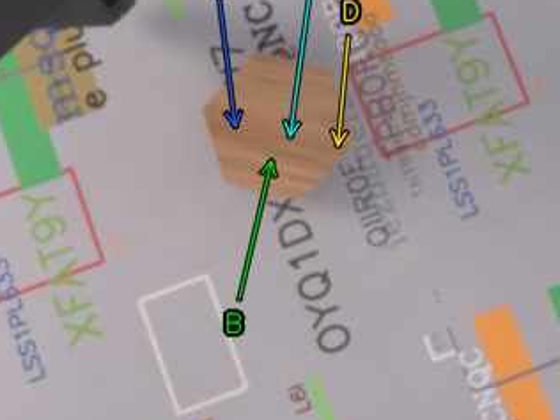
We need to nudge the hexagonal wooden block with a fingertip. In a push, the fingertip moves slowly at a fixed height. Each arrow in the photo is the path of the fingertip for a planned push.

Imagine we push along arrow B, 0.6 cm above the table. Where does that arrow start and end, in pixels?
From [239, 299] to [271, 161]

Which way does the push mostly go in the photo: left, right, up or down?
up

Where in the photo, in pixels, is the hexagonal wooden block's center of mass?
[278, 127]

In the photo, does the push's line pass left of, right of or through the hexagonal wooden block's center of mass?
Through it

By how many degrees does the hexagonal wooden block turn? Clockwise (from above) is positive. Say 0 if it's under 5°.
0
